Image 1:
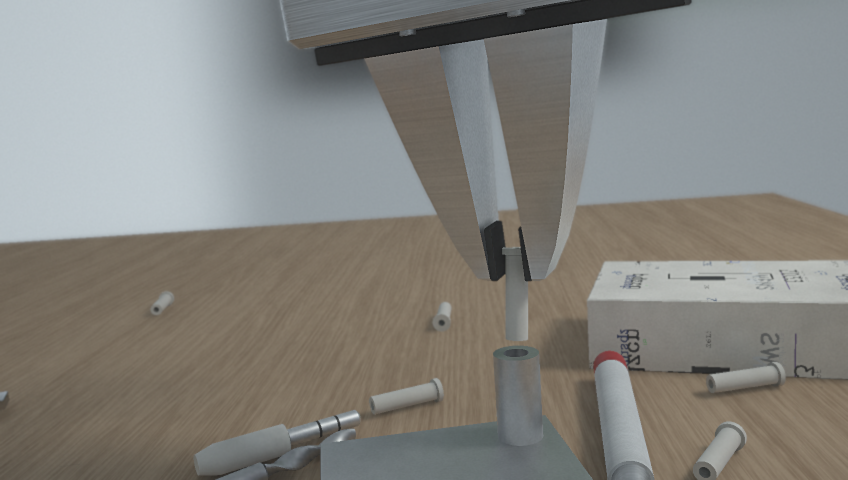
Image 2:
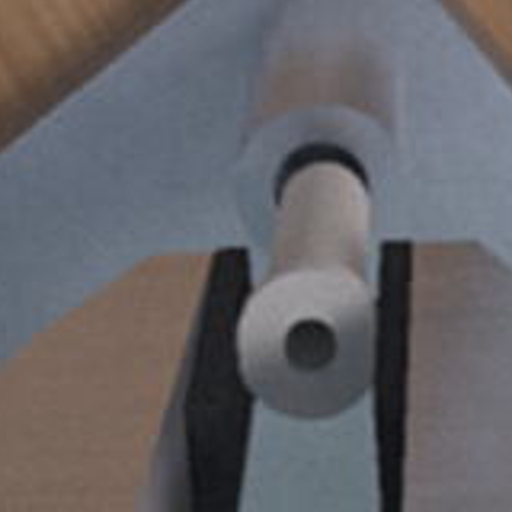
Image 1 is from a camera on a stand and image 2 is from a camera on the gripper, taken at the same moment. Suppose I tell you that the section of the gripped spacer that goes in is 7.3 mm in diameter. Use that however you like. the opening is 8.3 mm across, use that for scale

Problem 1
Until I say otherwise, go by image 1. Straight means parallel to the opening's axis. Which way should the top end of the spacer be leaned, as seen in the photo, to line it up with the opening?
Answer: Left

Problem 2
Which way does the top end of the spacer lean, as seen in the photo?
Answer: Right

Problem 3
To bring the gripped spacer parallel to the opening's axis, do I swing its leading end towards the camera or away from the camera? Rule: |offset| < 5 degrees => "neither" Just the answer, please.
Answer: away

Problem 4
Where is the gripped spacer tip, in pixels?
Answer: (516,339)

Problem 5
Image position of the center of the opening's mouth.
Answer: (515,352)

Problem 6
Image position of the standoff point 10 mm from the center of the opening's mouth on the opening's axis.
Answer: (514,323)

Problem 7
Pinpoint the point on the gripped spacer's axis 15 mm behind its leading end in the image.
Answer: (516,293)

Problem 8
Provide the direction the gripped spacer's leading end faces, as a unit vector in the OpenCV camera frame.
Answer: [0.00, 1.00, 0.04]

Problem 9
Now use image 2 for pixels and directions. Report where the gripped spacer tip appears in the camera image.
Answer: (324,207)

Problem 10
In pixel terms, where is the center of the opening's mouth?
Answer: (321,188)

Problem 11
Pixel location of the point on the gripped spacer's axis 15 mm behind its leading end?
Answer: (318,269)

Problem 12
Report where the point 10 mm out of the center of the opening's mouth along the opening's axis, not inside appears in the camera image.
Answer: (318,243)

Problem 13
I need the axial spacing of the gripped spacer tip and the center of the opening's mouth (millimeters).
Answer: 4.6

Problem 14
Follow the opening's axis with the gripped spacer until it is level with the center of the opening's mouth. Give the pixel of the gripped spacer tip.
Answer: (325,182)

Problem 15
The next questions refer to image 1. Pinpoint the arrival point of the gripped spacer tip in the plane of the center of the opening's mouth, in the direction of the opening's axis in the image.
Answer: (517,352)
